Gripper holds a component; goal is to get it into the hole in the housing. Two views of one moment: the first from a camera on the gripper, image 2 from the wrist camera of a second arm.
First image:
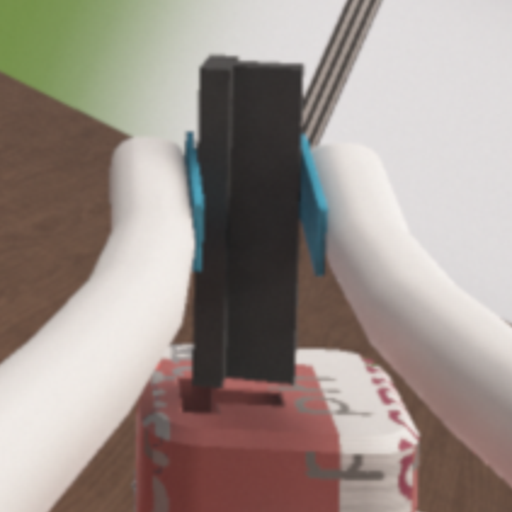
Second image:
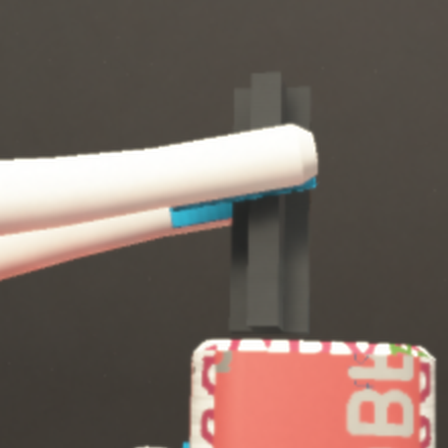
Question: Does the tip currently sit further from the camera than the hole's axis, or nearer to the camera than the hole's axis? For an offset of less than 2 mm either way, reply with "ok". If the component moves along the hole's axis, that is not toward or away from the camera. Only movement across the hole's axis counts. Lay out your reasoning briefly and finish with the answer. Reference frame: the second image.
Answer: The second image: tip at (266, 330), hole at (276, 353)
The first image: tip at (245, 374), hole at (230, 395)
Let g be the gap along the axis, d the offset away from the second image's camera, and s the offset to the right in the second image
s ≈ -1.2 mm
In the second image it looks 2.7 mm out along the axis: 1.0 g - 0.09 d = 2.7
In the first image it looks 1.4 mm across the axis (right is positive): -1.0 d - 0.02 s = 1.4
Solving: g = 2.6 mm, d = -1.4 mm
So: ok

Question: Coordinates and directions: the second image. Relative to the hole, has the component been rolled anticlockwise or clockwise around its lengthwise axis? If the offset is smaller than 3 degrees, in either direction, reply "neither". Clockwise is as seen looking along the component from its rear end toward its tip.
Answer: Clockwise

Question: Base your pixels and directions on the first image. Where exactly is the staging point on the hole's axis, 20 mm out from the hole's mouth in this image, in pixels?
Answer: (235, 187)

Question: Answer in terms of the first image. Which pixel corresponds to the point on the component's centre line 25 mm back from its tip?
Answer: (252, 111)

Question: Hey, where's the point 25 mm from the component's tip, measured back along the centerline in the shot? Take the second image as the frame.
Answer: (270, 120)

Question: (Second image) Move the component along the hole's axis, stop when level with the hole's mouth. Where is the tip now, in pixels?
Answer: (266, 352)

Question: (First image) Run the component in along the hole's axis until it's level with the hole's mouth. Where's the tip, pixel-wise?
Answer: (245, 401)
